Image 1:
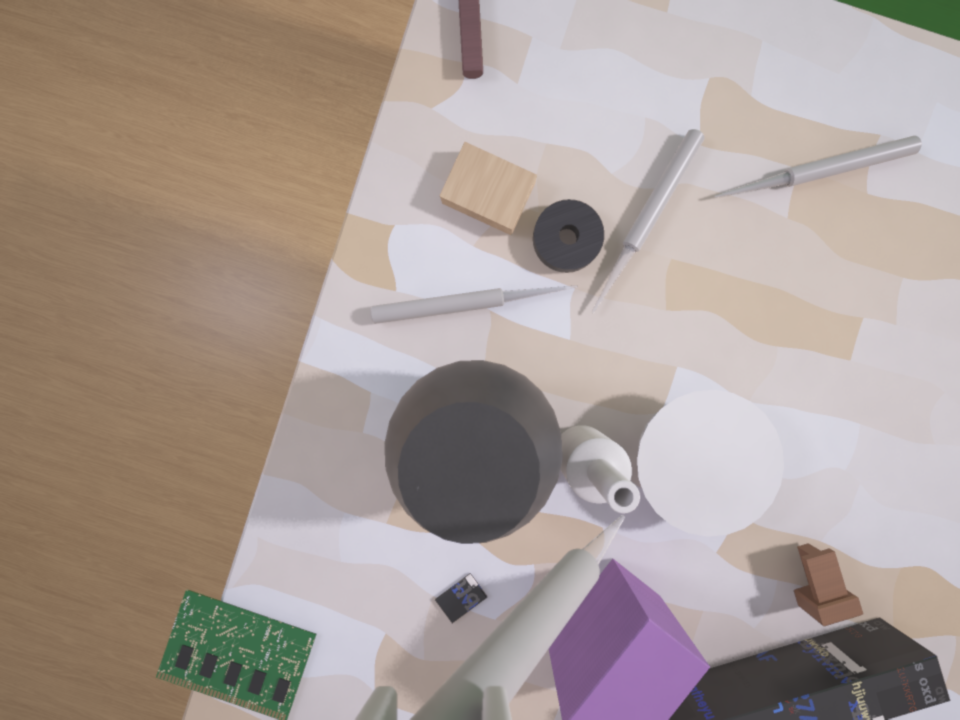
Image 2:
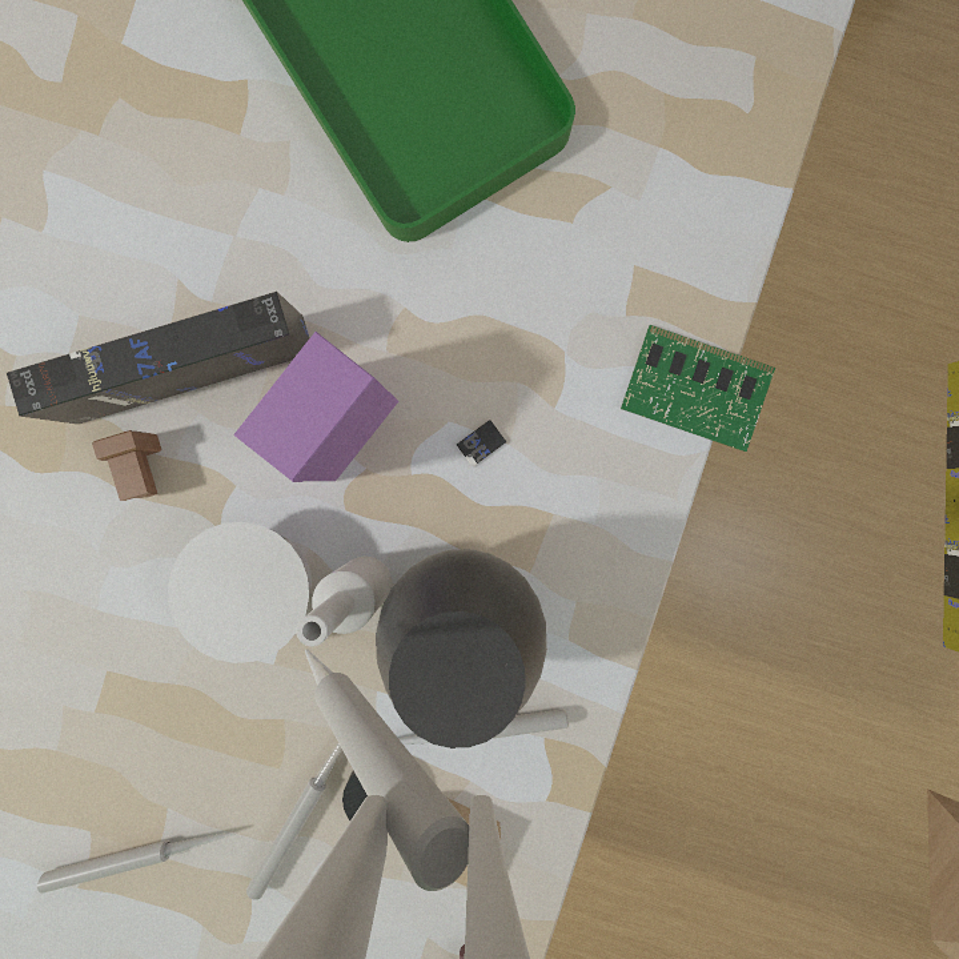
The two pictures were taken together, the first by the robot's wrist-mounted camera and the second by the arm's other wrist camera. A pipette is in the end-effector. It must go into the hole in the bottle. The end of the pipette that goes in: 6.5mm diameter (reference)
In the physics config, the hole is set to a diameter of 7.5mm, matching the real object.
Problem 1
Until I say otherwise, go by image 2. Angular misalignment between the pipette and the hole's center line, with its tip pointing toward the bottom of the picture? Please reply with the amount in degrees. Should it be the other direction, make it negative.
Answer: +3
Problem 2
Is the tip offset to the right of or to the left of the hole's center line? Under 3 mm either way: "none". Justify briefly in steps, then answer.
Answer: Tip at (306, 651), hole at (311, 631)
Gap along the axis ≈ 23.0 mm
Pushed straight in, it lands at (327, 630)
Its miss has a component of 16.0 px right
Scale that way ≈ 2.56 px/mm
Offset = 16.0 / 2.56 = 6.2 mm
Answer: right
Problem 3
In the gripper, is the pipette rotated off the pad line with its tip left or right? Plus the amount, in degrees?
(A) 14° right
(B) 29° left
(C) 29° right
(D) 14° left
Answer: B
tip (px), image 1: (622, 516)
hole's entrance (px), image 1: (623, 497)
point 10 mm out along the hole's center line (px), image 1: (630, 504)
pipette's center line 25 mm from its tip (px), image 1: (600, 544)
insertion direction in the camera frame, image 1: [0.00, 0.00, 1.00]
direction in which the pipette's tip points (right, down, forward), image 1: [0.48, -0.04, 0.87]
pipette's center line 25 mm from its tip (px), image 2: (321, 673)
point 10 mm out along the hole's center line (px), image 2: (302, 639)
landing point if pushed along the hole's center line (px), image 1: (607, 497)
